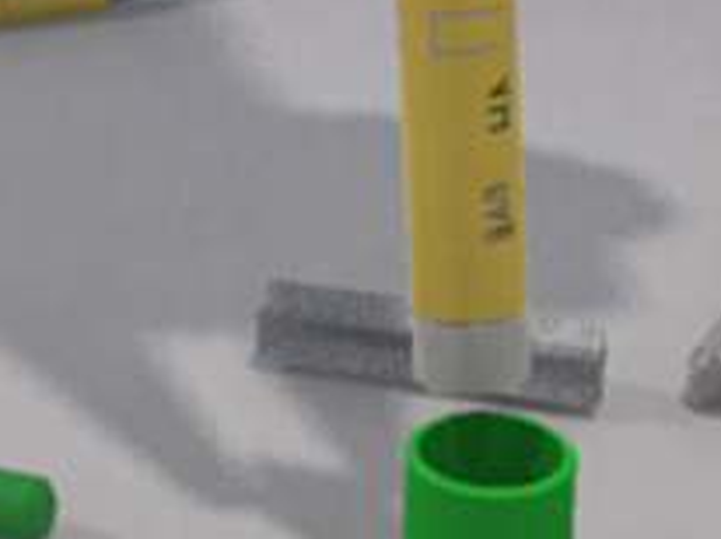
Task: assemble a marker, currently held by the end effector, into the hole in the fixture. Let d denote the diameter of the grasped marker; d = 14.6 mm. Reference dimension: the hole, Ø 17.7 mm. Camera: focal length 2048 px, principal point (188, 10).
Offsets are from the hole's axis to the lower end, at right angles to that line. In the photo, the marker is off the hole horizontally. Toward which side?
The left side

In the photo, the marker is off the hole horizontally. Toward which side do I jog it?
The right side

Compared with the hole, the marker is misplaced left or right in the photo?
Left

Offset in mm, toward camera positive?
-14.1 mm

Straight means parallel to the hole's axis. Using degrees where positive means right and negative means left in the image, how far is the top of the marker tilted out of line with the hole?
-4°

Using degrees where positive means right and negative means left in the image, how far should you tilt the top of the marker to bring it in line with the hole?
4°

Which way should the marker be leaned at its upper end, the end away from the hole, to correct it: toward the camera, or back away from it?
Toward the camera
